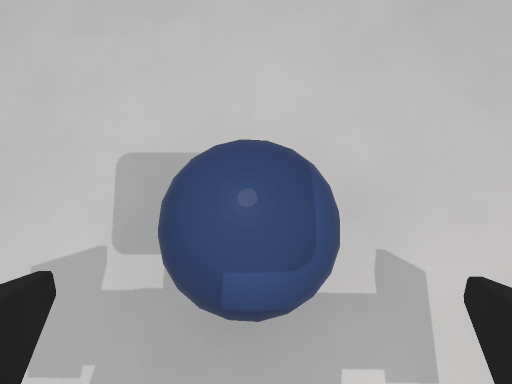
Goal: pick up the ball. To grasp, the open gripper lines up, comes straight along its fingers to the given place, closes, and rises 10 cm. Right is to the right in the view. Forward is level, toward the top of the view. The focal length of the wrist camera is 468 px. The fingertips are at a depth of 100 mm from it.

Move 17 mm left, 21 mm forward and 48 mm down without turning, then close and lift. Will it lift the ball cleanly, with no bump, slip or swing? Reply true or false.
true

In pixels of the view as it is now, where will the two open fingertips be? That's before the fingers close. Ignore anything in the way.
(72, 246) and (342, 249)

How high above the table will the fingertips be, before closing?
16 mm
